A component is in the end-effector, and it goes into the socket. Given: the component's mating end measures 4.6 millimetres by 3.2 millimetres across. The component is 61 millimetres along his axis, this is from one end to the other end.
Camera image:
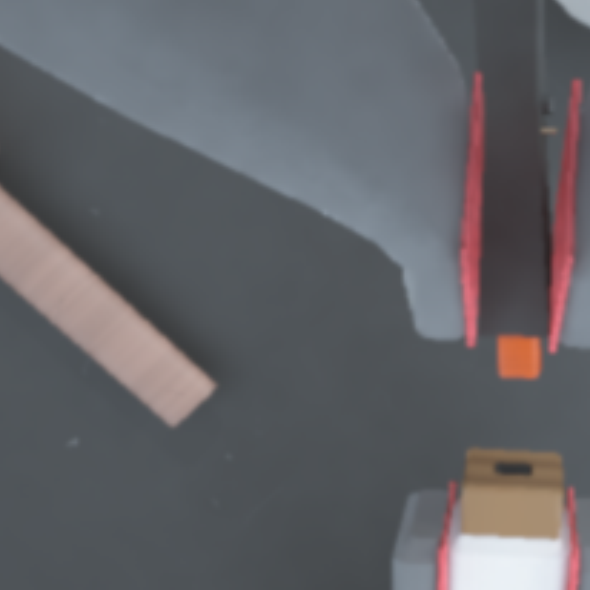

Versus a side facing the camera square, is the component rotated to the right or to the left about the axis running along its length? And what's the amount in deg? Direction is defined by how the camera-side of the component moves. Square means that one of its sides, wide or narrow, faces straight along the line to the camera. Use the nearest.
Hard to tell from this view: somewhere between 26.0° left and 9.0° right. A closer look or another angle would help.
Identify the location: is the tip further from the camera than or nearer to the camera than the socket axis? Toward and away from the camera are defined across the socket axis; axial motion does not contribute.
Nearer
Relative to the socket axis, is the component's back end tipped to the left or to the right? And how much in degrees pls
4.8° left
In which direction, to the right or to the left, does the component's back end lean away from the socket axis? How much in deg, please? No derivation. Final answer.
4.8° left
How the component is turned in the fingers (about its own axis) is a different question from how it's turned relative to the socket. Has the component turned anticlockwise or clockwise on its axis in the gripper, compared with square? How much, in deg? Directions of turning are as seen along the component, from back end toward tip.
Can't tell exactly from this view: somewhere between 23.0° clockwise and 11.0° anticlockwise. I'd look again from closer, or from another side.
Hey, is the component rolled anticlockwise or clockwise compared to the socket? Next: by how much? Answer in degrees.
Unclear from this view: probably between 29.0° clockwise and 5.0° anticlockwise. I'd look again from closer, or from another side.
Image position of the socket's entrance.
(513, 468)
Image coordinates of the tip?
(520, 371)
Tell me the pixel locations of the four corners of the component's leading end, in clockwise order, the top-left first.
(503, 365), (541, 367), (537, 378), (498, 376)
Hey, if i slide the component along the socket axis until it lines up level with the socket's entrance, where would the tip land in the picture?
(513, 481)
